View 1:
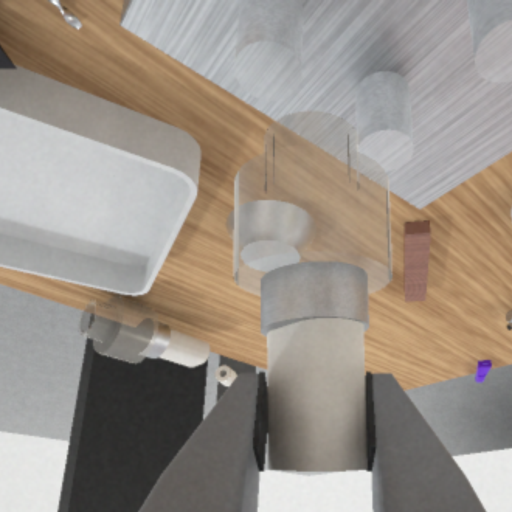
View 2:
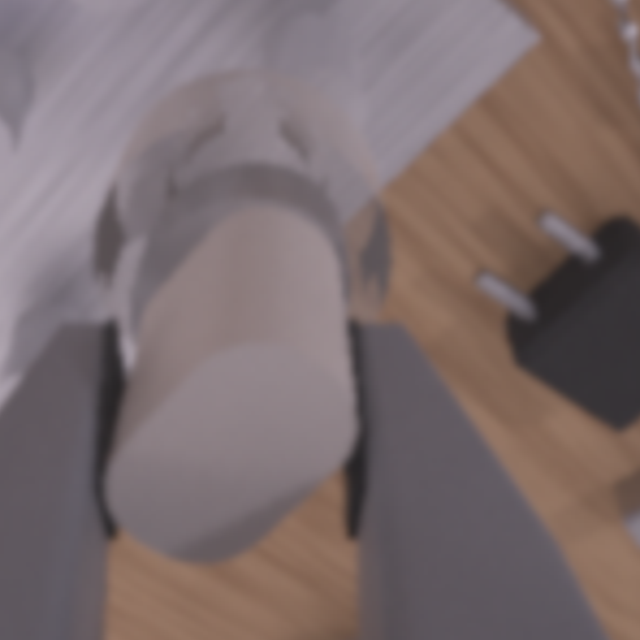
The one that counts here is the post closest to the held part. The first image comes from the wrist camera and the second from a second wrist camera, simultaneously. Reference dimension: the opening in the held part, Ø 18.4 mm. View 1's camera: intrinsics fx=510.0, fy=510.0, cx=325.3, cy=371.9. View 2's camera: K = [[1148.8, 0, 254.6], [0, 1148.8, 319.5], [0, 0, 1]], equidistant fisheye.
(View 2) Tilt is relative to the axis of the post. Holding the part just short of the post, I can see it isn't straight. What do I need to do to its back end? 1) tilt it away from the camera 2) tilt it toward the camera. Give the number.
1

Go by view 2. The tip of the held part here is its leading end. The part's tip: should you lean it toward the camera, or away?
toward

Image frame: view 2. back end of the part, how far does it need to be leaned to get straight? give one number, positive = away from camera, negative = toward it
+11.6°

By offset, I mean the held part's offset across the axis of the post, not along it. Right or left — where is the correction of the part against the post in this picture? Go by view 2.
Right

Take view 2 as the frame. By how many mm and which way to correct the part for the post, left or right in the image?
10.9 mm right

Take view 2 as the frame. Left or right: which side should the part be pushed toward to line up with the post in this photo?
right

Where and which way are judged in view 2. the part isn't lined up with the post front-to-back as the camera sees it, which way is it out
forward, toward the camera

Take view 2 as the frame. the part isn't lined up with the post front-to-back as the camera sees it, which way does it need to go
back, away from the camera
